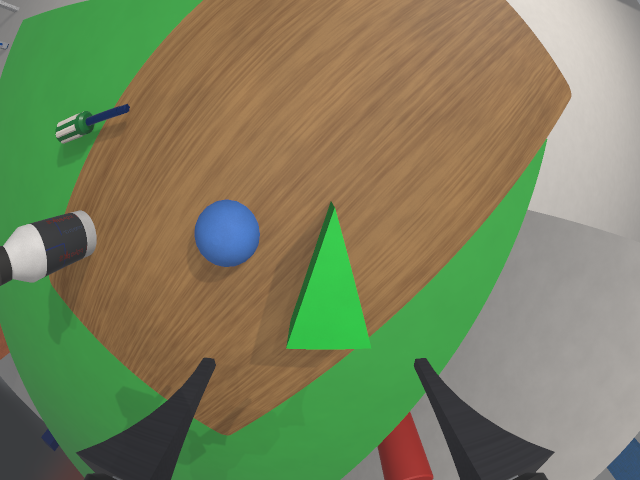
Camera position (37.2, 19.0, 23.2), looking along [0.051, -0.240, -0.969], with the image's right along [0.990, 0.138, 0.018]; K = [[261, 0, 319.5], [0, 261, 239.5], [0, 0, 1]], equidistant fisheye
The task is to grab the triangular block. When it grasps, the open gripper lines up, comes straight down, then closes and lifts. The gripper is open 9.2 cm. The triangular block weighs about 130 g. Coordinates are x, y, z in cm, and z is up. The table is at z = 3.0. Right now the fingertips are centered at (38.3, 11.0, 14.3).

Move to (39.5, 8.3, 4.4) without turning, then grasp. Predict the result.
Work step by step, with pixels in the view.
Open fingertips: (269, 311) and (379, 311)
Their height above the table: 1.4 cm
Way in: clear.
The fingers overlap it by 2.8 cm from their tips.
Width at the pads: 5.6 cm
Once gripped, the pads press on it about 15° from head-on.
Weight: about 130 g
Center of mass: (329, 296), 1.8 cm horizontally from the middle of where it's gripped
The pads can hold that.
Answer: It's held firmly, and lifts cleanly.

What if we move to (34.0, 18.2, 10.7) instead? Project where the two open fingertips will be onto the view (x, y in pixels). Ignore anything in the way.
(166, 188) and (342, 184)

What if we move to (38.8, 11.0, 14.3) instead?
(225, 364) and (423, 361)
